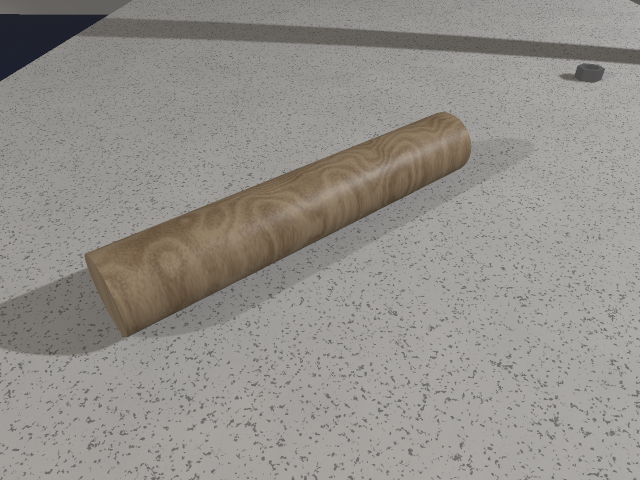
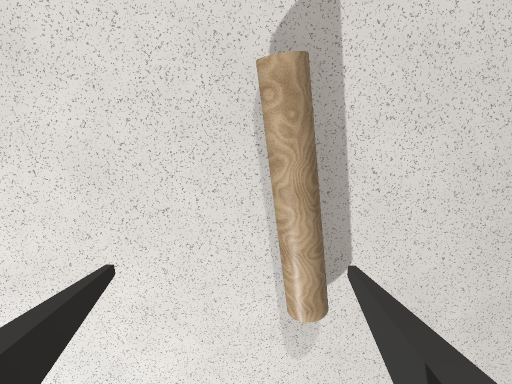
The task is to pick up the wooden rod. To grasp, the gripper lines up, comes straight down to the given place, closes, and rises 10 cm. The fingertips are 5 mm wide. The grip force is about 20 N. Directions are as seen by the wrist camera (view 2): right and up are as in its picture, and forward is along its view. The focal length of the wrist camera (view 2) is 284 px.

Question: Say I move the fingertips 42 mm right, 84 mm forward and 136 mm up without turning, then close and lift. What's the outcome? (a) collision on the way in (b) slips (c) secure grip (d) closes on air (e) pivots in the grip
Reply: d

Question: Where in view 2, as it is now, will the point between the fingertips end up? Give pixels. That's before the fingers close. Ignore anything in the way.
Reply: [302, 37]

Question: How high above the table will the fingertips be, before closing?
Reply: 18 mm

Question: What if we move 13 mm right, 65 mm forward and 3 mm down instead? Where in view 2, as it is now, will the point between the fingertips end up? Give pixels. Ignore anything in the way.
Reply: [260, 246]

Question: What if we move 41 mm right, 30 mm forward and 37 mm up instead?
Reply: [318, 177]

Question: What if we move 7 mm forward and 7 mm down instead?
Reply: [232, 280]

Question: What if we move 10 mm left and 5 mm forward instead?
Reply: [207, 266]

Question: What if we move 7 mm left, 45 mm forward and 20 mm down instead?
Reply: [224, 283]

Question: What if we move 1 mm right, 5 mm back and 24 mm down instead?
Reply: [231, 338]

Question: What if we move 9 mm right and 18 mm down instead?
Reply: [254, 315]

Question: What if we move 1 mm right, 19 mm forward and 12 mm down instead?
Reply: [235, 283]
